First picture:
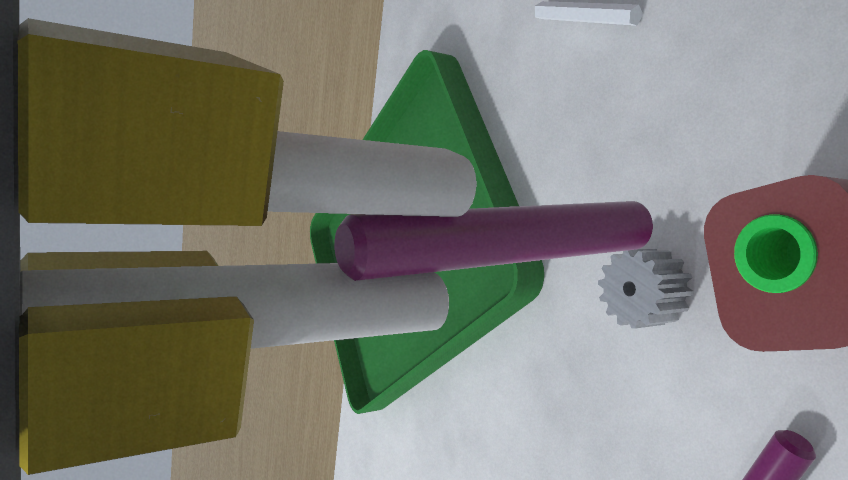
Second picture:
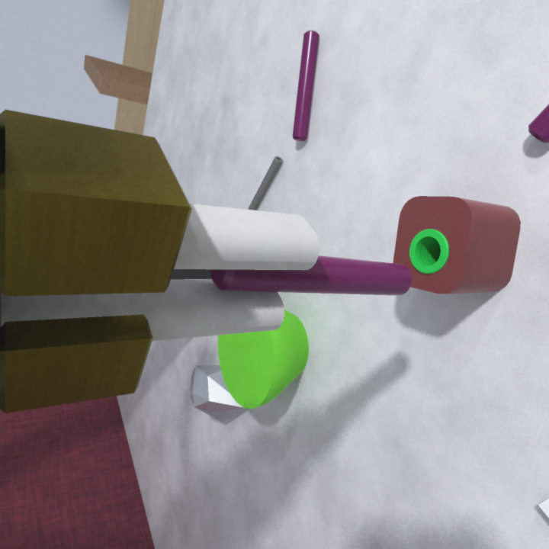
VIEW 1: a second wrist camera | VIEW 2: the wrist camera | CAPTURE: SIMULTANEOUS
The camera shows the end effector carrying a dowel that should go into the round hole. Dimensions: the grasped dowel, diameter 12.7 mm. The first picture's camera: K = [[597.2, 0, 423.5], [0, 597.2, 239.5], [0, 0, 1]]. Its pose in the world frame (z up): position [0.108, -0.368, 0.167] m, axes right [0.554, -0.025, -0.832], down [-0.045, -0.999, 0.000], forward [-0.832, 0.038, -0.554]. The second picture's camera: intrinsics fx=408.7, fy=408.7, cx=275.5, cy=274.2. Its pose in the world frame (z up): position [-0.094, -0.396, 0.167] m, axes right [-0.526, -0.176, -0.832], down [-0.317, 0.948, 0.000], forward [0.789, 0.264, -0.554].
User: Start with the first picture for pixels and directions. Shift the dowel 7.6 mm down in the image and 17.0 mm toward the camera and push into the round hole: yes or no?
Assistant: No. Tilt the dowel's rear end 4 deg up in the image and 2 deg toward the camera, pivoting on its leading end. Then make that move, and slide it straight in.
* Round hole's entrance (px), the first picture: (772, 253)
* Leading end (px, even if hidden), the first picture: (636, 225)
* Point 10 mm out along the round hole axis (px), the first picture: (752, 254)
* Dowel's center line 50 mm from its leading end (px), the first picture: (484, 237)
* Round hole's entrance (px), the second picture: (427, 251)
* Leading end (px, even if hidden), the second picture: (400, 279)
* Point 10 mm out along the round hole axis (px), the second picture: (413, 250)
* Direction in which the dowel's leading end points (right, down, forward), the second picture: [0.80, 0.05, 0.60]
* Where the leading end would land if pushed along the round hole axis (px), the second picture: (452, 279)
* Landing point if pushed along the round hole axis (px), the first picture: (712, 226)
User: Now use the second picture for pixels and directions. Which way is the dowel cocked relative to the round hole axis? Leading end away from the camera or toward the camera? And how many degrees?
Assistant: Away, 3 deg
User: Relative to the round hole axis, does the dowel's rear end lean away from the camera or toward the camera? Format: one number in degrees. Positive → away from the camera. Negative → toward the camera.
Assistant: -3
